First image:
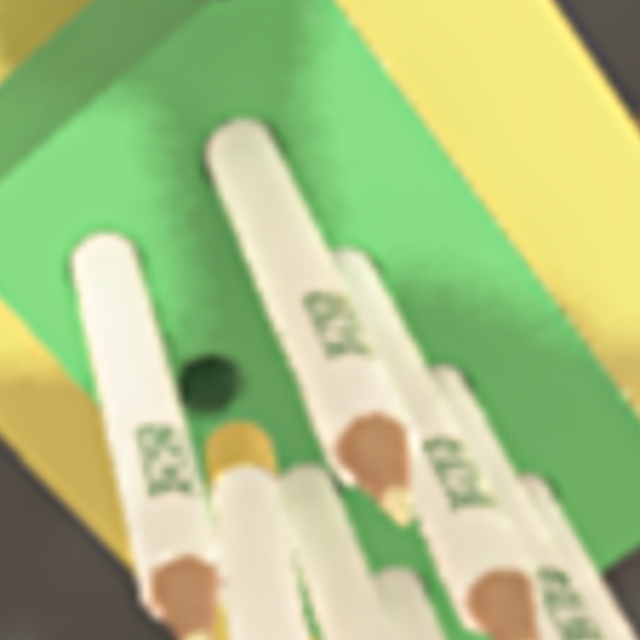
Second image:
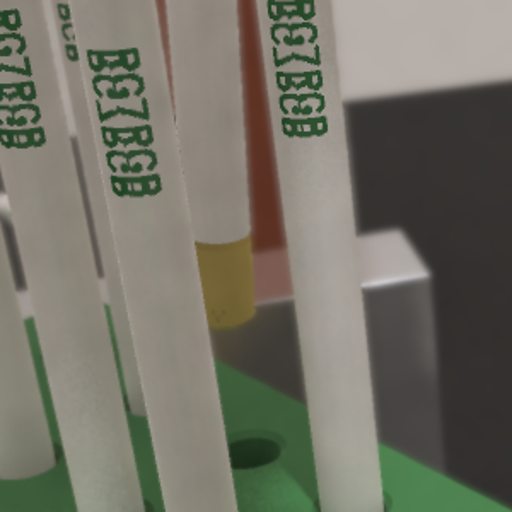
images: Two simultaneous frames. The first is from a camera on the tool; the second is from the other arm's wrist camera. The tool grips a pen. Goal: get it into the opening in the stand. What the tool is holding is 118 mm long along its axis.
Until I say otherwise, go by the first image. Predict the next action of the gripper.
Tilt the pen's back end 4° to the right, pivoting on its leading end. Shift the pen 0.8 mm to the left and 1.4 mm further from the camera. Then guide it straight in.
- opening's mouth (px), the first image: (210, 387)
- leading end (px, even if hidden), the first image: (237, 448)
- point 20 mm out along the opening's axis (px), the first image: (234, 462)
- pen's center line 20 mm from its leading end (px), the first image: (251, 534)
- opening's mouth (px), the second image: (248, 448)
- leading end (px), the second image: (224, 319)
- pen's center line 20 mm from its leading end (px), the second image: (213, 165)
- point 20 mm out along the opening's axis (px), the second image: (227, 311)
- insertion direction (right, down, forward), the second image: [0.02, 0.86, 0.51]
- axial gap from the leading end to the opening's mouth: 19.6 mm
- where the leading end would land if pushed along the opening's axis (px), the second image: (245, 455)
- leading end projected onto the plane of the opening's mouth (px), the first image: (213, 376)
